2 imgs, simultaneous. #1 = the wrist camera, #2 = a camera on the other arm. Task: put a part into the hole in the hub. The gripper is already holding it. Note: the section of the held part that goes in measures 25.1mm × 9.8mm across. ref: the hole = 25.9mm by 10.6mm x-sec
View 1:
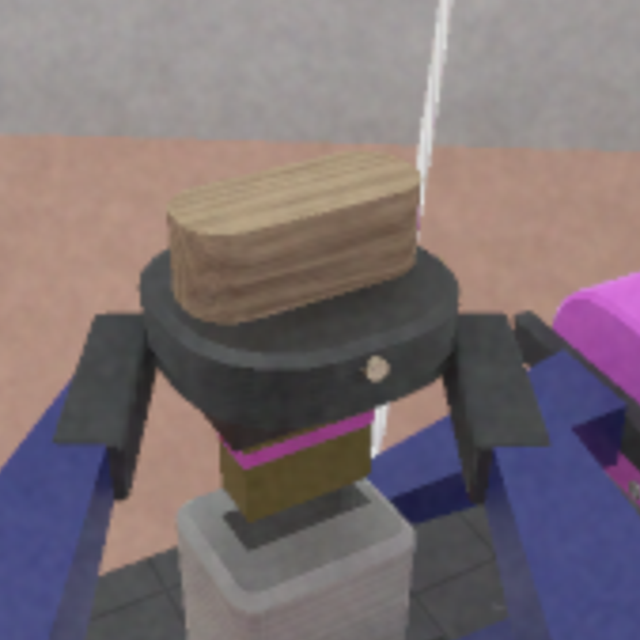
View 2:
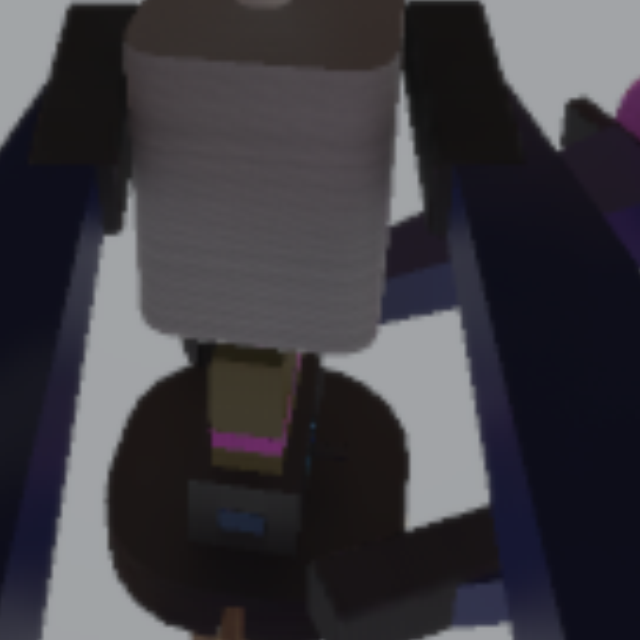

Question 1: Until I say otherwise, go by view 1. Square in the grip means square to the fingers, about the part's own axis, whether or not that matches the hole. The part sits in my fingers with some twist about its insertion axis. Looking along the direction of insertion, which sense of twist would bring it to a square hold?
Clockwise
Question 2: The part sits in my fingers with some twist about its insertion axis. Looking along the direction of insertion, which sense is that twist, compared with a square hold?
Counterclockwise
